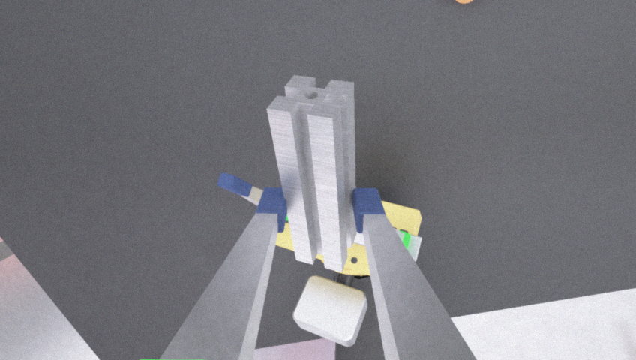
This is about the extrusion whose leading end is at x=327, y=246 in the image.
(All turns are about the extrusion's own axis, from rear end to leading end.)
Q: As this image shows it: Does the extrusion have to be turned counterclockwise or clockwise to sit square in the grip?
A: counterclockwise

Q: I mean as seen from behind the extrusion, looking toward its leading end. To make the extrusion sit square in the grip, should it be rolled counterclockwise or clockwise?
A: counterclockwise

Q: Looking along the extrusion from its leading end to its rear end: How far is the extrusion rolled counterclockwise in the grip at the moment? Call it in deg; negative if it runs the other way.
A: 20

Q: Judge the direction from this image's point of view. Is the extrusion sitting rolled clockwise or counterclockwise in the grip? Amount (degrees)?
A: clockwise, 20°
